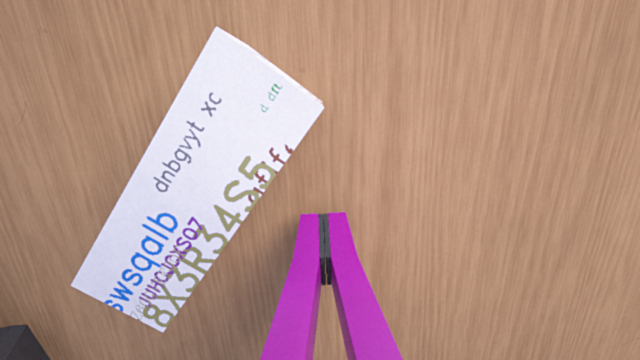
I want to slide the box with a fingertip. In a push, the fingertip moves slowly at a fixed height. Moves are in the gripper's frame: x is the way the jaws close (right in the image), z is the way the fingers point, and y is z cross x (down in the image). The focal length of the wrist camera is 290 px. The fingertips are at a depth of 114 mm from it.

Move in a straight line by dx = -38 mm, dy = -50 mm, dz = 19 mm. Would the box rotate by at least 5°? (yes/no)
yes
